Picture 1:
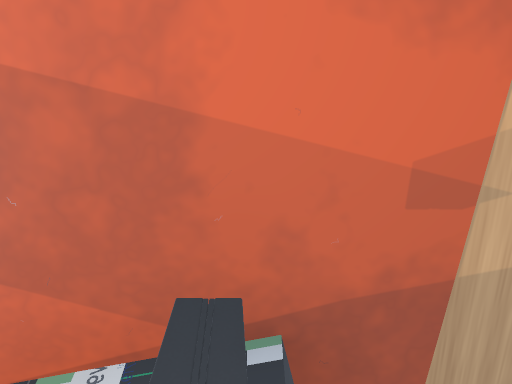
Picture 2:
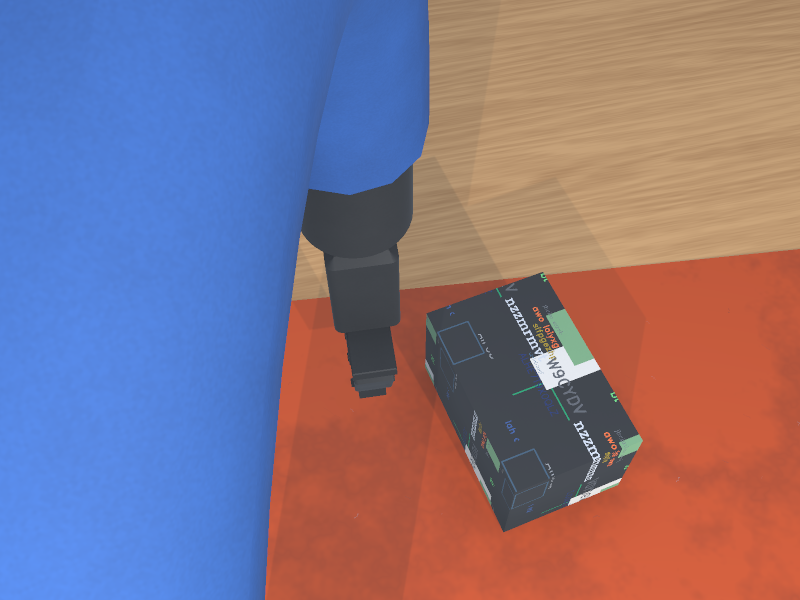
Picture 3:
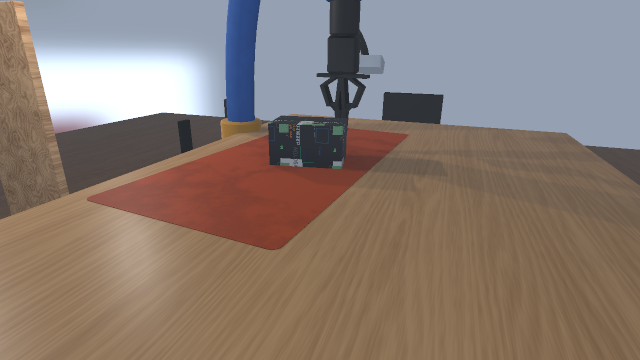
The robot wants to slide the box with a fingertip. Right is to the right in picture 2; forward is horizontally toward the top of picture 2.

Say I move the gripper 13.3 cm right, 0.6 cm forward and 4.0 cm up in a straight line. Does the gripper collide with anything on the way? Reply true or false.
true
